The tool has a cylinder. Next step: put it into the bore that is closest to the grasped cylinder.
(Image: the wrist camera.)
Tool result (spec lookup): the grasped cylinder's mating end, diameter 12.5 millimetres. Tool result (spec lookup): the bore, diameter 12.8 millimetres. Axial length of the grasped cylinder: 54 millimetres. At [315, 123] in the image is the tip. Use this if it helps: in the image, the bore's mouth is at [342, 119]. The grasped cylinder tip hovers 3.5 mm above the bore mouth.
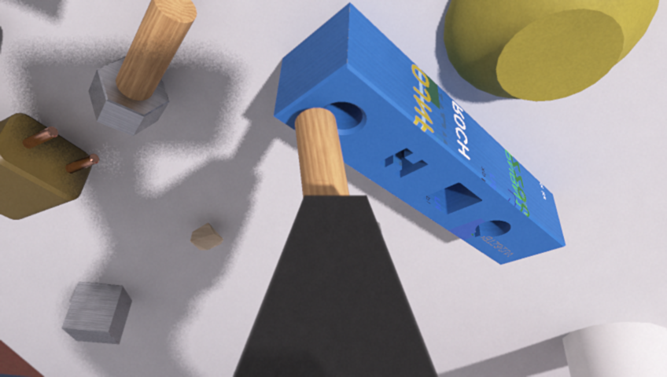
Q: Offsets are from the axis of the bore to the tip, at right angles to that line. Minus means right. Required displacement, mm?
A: -8.1 mm
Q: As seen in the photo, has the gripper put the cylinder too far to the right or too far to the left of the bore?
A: It has put it too far to the left.
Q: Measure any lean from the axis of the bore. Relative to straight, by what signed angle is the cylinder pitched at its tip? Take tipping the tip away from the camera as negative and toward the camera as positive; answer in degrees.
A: -5°
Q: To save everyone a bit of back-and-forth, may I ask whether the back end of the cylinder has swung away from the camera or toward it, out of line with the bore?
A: Toward
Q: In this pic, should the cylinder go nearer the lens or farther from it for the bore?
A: Farther
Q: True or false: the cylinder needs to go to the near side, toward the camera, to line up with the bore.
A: False
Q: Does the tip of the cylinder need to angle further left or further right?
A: Further right
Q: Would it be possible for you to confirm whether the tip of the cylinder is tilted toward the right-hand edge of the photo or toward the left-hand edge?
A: It is tilted toward the left-hand edge.
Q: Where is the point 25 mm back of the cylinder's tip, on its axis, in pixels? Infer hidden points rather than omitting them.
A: [324, 187]
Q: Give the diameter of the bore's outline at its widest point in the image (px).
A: 41 px
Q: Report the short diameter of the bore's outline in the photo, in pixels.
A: 28 px
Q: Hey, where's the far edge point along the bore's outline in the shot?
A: [340, 132]
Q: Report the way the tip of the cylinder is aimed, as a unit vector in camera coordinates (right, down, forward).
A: [-0.13, -0.78, 0.61]
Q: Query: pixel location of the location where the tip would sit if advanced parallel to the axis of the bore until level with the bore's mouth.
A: [316, 114]
